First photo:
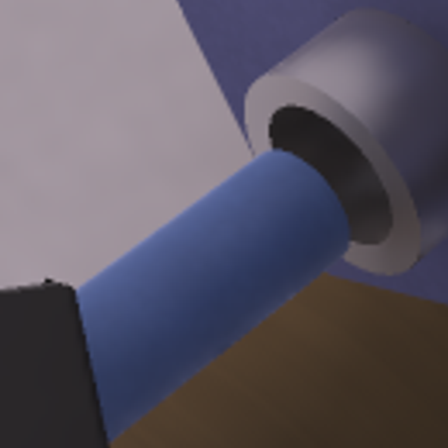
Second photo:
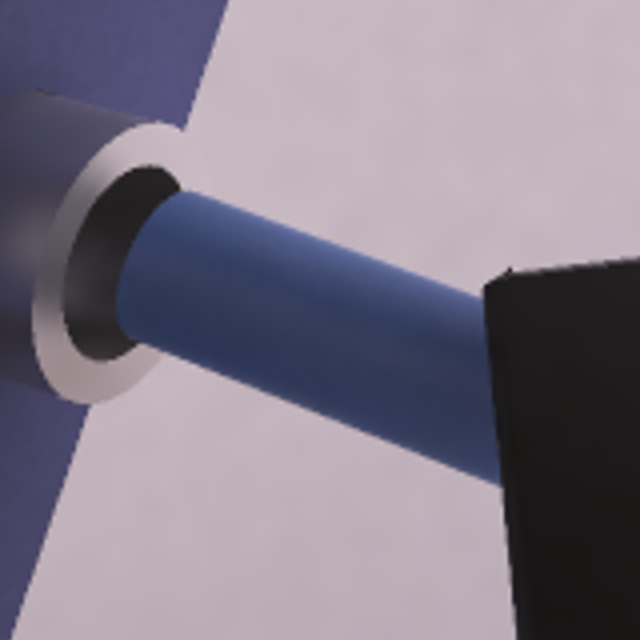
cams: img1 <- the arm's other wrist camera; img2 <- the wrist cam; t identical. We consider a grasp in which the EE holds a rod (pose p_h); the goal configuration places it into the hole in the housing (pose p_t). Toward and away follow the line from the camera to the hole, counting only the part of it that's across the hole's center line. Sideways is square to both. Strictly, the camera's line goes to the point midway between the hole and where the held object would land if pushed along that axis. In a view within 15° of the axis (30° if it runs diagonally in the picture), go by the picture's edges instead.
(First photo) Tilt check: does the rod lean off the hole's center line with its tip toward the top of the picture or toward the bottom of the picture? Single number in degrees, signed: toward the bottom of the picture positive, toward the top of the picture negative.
1
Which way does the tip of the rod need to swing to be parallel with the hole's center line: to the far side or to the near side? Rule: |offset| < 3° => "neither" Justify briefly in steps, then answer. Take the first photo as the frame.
If it were straight, the rod would be seen about 64° from end-on
It's seen about 58° from end-on
Its back end leans 64 - 58 = 6° to the near side, so its tip points to the far side
Answer: Near side
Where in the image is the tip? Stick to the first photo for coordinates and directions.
x=300, y=206
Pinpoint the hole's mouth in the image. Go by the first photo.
x=329, y=175
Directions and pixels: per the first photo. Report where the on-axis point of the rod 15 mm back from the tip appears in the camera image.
x=105, y=354
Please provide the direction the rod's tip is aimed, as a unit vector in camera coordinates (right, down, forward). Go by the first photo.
[0.75, -0.47, 0.47]
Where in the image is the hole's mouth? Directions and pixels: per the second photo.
x=128, y=262
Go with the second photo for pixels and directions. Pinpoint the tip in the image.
x=165, y=265
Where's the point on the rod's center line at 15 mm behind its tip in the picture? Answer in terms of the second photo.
x=447, y=374
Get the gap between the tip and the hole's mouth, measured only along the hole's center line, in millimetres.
2.3 mm
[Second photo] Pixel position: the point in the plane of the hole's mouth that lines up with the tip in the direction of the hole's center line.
x=124, y=253
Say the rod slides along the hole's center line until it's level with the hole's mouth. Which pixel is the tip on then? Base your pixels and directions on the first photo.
x=329, y=183
